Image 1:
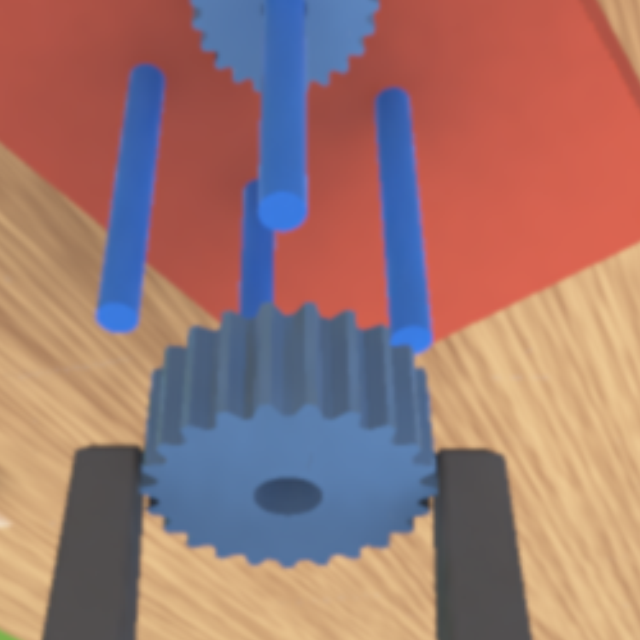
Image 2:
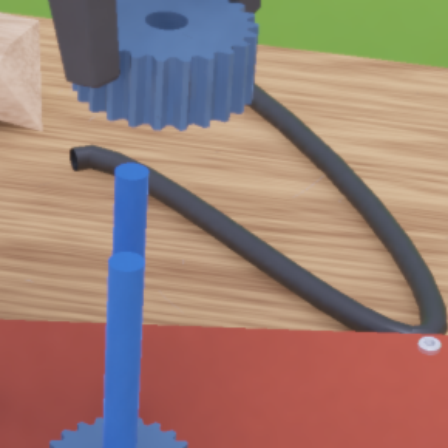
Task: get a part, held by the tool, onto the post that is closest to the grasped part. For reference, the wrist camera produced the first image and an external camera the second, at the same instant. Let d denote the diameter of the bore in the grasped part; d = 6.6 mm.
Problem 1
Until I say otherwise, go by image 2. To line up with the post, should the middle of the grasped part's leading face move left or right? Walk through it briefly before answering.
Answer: Leading end at [163, 87], post at [126, 261]
Gap along the axis ≈ 35.2 mm
Pushed straight on, it lands at [154, 278]
Its miss has a component of 28.2 px right
Scale that way ≈ 6.1 px/mm
Offset = 28.2 / 6.1 = 4.6 mm
=> Left
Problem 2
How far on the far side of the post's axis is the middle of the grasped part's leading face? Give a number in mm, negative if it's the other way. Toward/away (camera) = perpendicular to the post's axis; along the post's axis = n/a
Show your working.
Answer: Image 2: leading end at [163, 87], post at [126, 261]
Image 1: leading end at [288, 401], post at [282, 212]
Let g be the gap along the axis, d the offset away from image 2's camera, and s the offset to the right in image 2
s ≈ 4.6 mm
In image 2 it looks 26.9 mm out along the axis: 0.84 g + 0.55 d - 0.01 s = 26.9
In image 1 it looks 0.8 mm across the axis (right is positive): -0.78 d - 0.63 s = 0.8
Solving: g = 35.2 mm, d = -4.7 mm
=> -4.7
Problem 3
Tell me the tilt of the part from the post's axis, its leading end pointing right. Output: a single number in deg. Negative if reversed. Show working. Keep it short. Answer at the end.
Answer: Leading end at [163, 87]
10 mm back along its center line: [166, 28]
If it were straight, that would be at [166, 28]
The difference has a component of 0.0 px right
At about 6.68 px/mm, that's 0.0 / 6.68 = 0.0 mm
Its tail end leans asin(0.0 / 10) = 0° that way
=> 0
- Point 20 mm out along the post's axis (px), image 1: [281, 332]
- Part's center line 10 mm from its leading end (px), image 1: [288, 485]
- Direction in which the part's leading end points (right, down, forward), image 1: [0.02, -0.86, 0.51]
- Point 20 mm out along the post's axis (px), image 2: [130, 156]
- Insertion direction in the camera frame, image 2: [-0.10, 0.85, 0.51]
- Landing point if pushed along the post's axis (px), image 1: [289, 167]
